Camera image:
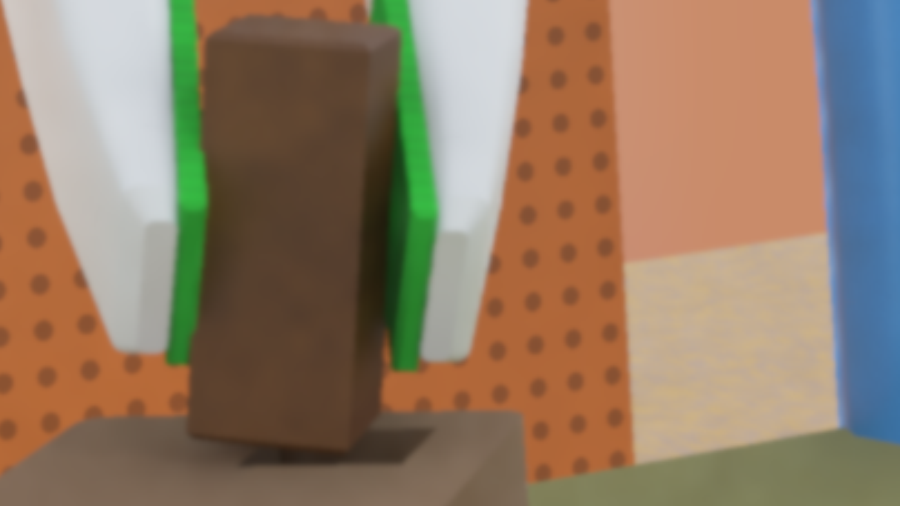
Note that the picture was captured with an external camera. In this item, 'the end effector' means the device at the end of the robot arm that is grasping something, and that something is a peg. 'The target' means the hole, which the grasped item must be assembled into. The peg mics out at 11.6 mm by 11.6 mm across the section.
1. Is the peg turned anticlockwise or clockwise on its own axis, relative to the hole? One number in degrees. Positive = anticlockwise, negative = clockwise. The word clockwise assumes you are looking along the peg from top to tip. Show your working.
Across its tip, its midline runs from (212, 422) to (358, 437)
Matched to the hole, that would run from (212, 421) to (357, 437)
So it's rolled about 1° anticlockwise
Answer: 1
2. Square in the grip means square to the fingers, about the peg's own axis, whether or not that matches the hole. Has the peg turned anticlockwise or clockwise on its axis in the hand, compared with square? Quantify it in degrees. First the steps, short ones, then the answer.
Across its tip, its midline runs from (212, 422) to (358, 437)
Square in the fingers, that would run from (210, 427) to (359, 431)
So it's rolled about 18° clockwise
Answer: 18° clockwise
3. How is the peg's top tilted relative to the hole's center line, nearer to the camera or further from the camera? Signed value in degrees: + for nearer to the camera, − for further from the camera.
2
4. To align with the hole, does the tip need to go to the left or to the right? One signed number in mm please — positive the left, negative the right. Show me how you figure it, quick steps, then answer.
Tip at (284, 429), hole at (338, 446)
Gap along the axis ≈ 1.5 mm
Pushed straight in, it lands at (286, 450)
Its miss has a component of 52.5 px to the left
Scale that way ≈ 14.03 px/mm
Offset = 52.5 / 14.03 = 3.7 mm
Answer: -3.7
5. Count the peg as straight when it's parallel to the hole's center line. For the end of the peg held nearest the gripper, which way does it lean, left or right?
right
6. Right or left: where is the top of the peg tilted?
right
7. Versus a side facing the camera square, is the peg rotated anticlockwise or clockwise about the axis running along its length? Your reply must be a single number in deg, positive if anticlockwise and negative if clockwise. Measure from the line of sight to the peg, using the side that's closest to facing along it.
-12
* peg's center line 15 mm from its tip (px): (295, 222)
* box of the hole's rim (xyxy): [236, 428, 437, 466]
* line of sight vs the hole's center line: 78°
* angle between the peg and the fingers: 63°
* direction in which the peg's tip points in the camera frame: [-0.05, 0.99, 0.16]
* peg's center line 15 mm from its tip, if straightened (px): (270, 221)
